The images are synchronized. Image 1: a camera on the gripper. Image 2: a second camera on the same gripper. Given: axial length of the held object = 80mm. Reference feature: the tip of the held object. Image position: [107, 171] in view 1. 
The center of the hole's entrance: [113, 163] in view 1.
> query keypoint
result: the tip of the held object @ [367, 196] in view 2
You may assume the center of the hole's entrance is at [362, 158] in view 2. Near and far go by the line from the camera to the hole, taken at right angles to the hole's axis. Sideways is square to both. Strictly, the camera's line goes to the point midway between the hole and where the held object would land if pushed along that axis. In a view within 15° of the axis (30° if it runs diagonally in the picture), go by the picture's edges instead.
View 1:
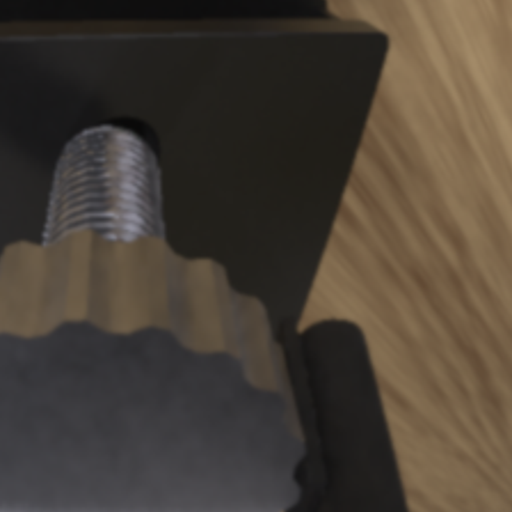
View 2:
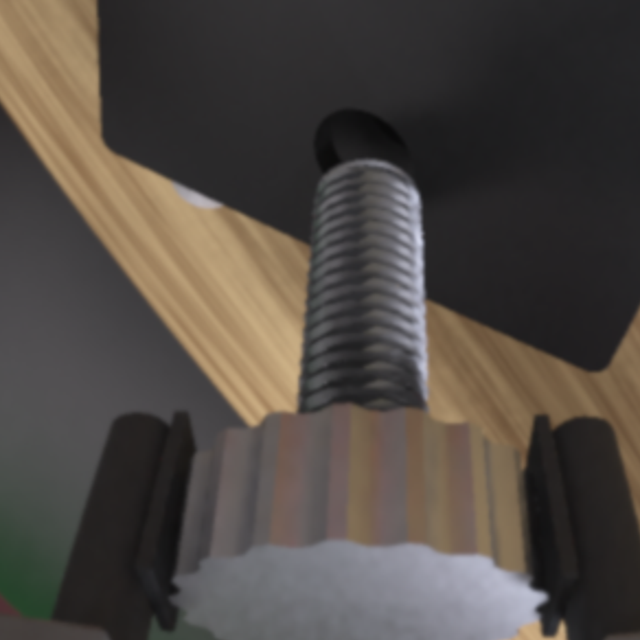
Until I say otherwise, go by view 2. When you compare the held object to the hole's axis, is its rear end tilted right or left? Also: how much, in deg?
25.1° right
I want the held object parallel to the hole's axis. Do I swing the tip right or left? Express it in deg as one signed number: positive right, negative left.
25.1
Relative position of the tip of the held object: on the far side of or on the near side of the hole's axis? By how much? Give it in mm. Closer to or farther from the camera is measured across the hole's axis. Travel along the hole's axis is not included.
0.4 mm to the far side
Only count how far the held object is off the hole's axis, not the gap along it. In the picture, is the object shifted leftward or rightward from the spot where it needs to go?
It's shifted rightward.
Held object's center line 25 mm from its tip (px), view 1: [104, 238]
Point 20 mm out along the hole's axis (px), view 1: [158, 218]
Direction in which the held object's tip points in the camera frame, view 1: [0.02, -0.37, 0.93]
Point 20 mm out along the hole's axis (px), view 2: [311, 212]
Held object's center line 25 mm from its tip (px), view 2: [364, 296]
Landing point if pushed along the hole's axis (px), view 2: [382, 179]
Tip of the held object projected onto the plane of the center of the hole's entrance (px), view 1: [93, 154]
